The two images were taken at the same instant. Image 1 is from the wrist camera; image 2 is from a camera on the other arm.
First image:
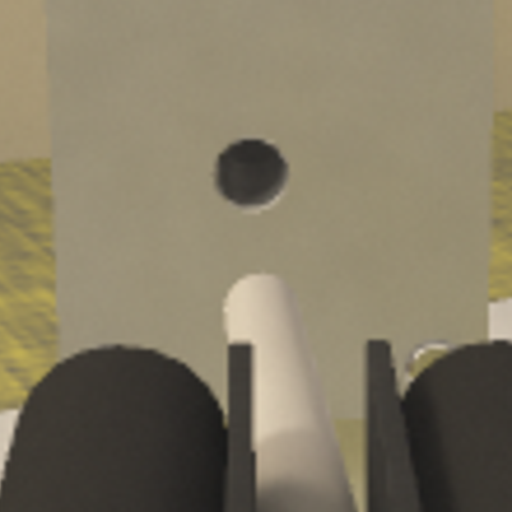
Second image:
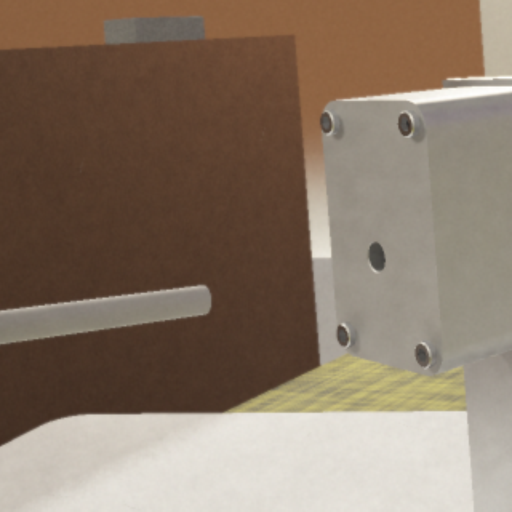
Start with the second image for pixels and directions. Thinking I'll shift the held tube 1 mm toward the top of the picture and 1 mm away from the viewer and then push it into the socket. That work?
Not yet. Tilt the held tube's tail end 5 degrees toward the bottom of the picture and 3 degrees away from the viewer, pivoting on its tip. Then make that move, and slide it straight in.
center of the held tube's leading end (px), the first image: [261, 310]
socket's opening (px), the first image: [251, 174]
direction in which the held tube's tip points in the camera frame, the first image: [-0.05, -0.19, 0.98]
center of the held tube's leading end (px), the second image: [204, 299]
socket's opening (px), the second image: [376, 257]
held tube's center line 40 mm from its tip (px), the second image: [7, 326]
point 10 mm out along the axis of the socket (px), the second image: [340, 265]
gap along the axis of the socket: 44 mm
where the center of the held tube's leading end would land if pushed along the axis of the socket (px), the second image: [377, 260]
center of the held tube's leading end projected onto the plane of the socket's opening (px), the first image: [258, 181]
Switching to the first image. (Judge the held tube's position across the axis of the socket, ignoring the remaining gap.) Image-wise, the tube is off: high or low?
Low
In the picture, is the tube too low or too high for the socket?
It's too low in the picture.
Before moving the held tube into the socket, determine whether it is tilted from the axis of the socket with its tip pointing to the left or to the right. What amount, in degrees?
left, 2 degrees
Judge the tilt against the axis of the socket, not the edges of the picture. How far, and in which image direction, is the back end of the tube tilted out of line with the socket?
2° to the right
